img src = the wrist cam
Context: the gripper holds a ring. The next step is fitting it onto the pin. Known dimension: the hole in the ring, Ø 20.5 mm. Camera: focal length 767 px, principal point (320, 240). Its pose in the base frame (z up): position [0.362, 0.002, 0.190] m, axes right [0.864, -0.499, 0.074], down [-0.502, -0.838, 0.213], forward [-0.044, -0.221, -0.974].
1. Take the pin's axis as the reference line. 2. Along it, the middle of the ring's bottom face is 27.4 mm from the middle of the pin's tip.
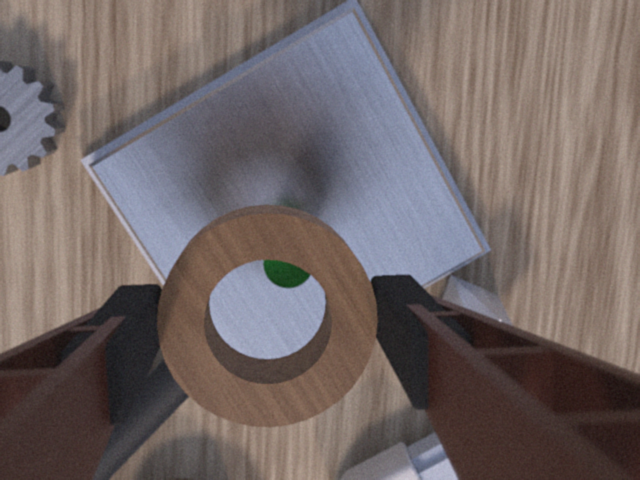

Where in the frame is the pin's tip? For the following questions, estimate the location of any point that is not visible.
(288, 264)

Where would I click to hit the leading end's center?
(267, 303)

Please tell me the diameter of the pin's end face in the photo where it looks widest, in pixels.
50

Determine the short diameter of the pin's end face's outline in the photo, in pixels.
49

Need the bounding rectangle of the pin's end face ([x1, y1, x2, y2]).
[263, 239, 313, 288]

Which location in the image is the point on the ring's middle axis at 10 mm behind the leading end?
(268, 317)

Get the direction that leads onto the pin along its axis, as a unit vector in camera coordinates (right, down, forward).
[-0.07, -0.21, 0.97]

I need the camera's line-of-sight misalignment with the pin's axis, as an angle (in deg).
14

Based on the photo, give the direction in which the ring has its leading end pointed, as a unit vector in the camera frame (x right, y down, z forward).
[-0.08, -0.15, 0.99]

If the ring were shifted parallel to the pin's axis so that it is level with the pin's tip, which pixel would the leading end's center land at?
(266, 265)

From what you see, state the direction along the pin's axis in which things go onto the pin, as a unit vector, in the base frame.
[0.00, 0.00, -1.00]

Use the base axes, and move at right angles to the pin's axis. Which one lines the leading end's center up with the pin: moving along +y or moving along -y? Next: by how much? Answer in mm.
2.1 mm -y

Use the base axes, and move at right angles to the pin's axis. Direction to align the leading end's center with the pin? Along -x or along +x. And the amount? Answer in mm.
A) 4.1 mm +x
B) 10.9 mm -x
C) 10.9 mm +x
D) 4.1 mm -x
A

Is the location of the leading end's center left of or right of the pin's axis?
Left

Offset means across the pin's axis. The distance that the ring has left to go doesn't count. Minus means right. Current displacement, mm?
4.6 mm

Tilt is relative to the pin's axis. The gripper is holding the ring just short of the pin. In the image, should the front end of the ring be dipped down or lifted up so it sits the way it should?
up
